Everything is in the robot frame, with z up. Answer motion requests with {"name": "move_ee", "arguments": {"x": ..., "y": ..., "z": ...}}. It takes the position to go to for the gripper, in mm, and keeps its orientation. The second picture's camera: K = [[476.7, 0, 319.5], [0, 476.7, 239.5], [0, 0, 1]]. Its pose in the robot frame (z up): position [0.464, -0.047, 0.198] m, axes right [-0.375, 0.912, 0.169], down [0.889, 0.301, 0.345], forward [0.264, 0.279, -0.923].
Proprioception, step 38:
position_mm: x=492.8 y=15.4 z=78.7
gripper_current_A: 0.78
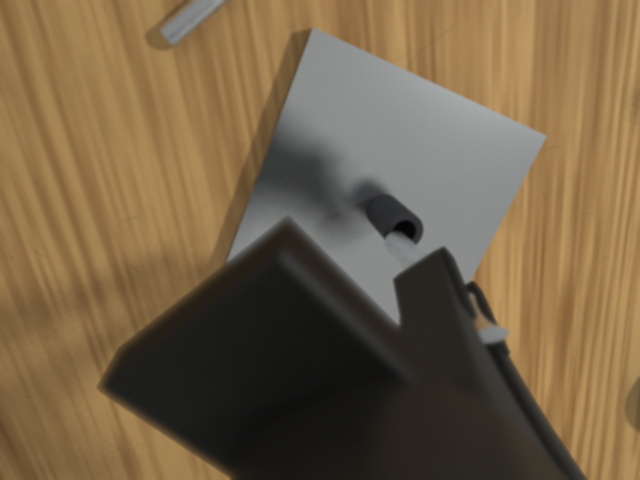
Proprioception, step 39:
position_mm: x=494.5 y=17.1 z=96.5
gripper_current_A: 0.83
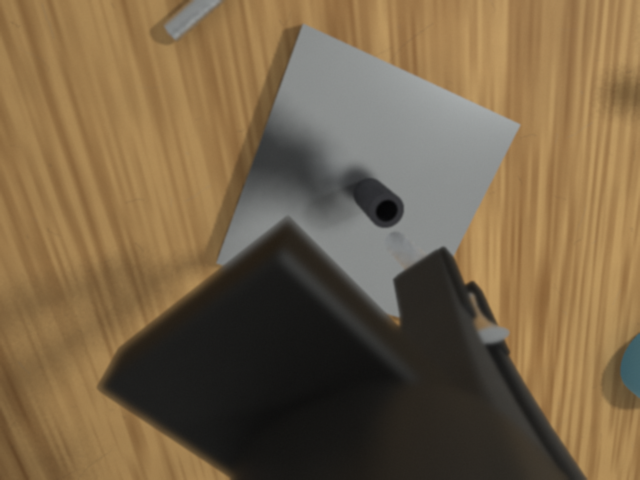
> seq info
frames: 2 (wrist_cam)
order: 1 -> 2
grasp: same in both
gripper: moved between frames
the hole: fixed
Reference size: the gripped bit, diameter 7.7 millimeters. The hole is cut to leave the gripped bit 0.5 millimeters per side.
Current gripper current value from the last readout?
0.83 A
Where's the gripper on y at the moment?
17.1 mm
